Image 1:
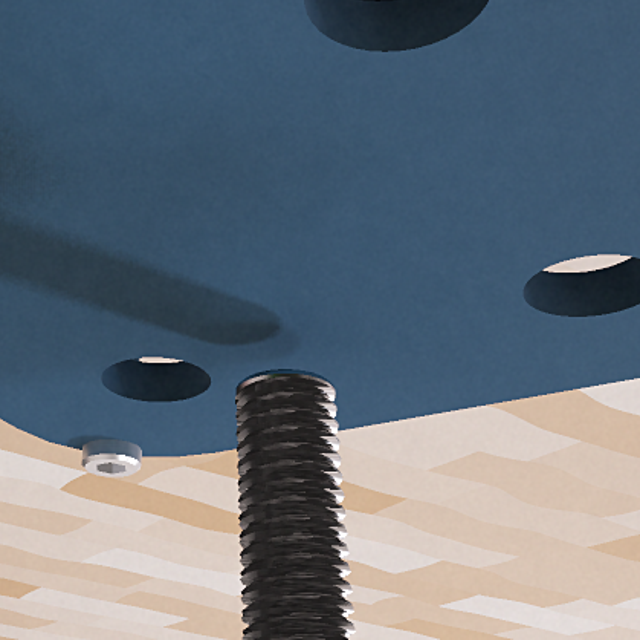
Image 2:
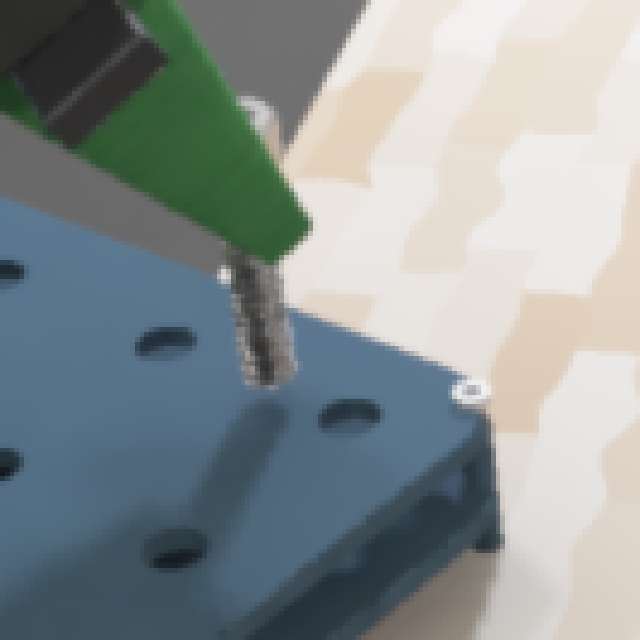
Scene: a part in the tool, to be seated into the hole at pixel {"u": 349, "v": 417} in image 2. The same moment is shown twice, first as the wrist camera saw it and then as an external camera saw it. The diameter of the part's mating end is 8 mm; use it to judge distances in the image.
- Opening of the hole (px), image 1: (155, 380)
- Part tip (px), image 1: (284, 388)
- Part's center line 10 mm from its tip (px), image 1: (292, 520)
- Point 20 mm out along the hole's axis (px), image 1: (151, 632)
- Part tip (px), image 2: (269, 375)
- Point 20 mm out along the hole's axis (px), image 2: (334, 300)
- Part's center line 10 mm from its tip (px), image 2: (261, 317)
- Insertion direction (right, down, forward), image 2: [0.09, 0.87, 0.48]
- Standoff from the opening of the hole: 4 mm
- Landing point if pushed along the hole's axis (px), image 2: (272, 397)
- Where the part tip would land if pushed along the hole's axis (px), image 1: (282, 341)

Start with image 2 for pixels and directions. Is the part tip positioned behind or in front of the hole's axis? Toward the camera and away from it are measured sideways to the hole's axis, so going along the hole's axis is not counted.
Behind

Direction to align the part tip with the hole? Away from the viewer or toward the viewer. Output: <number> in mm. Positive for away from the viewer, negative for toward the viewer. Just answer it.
-8

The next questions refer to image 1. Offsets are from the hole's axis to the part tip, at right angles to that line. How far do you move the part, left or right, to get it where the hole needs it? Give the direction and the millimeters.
11 mm left

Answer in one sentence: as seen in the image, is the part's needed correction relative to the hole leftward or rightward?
Its needed correction is leftward.
